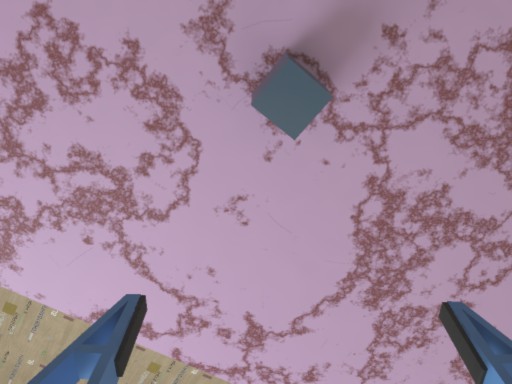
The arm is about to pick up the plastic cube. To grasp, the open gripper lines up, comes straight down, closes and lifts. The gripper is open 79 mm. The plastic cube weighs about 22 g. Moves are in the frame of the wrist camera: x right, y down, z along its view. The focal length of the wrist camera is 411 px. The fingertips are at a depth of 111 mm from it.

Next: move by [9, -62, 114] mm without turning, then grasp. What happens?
A finger catches its edge, and pushes it aside.

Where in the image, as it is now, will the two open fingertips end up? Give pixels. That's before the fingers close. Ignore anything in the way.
[219, 133] and [363, 136]

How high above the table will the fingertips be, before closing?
18 mm

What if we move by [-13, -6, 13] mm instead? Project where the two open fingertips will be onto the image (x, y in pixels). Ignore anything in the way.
[114, 270] and [377, 276]

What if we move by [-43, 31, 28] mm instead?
[41, 372] and [274, 378]
